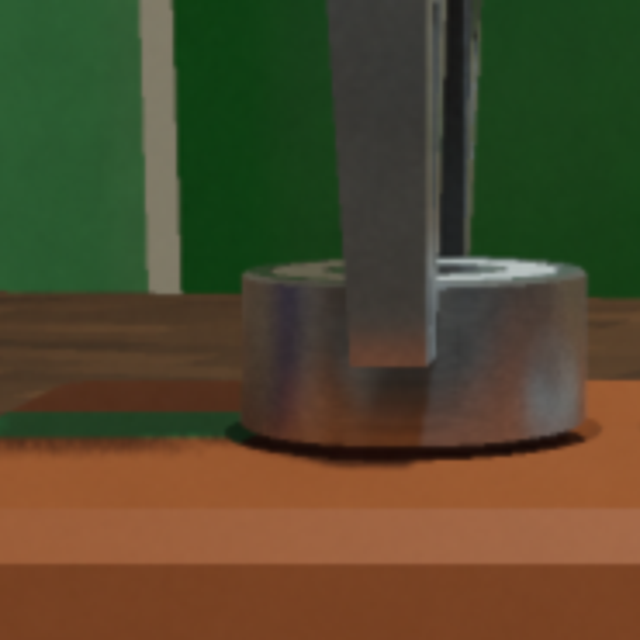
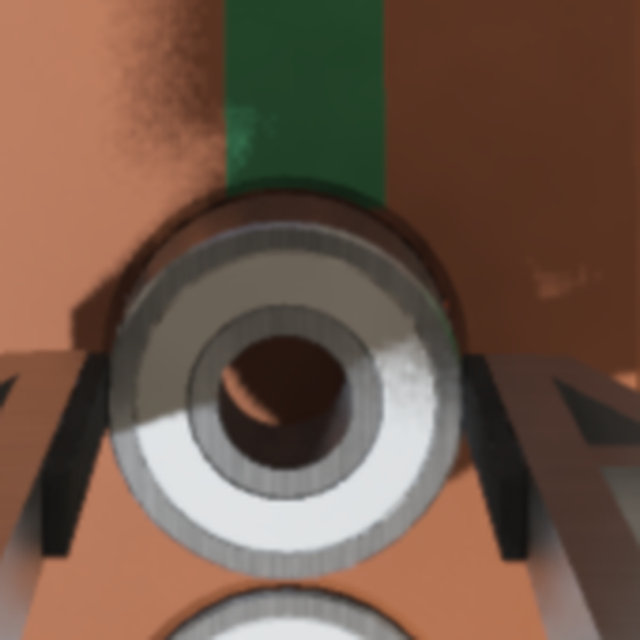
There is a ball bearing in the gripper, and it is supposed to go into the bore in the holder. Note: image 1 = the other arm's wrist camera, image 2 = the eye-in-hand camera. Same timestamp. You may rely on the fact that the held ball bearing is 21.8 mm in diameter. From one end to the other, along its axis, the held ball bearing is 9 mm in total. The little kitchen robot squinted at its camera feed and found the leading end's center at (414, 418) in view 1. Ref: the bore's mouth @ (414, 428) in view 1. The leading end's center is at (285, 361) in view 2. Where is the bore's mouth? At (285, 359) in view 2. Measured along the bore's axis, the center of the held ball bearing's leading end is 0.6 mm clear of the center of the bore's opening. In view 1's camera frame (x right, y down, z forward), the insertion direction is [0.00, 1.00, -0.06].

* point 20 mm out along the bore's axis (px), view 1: (415, 113)
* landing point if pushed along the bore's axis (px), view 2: (285, 359)
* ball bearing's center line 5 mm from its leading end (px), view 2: (285, 382)
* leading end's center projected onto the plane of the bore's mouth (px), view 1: (414, 428)
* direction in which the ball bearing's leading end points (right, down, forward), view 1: [0.00, 1.00, -0.06]
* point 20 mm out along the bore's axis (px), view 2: (285, 453)
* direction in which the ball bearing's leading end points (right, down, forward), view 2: [0.01, -0.03, 1.00]
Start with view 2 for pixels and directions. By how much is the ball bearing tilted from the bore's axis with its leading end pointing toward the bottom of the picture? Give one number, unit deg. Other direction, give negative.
0.0
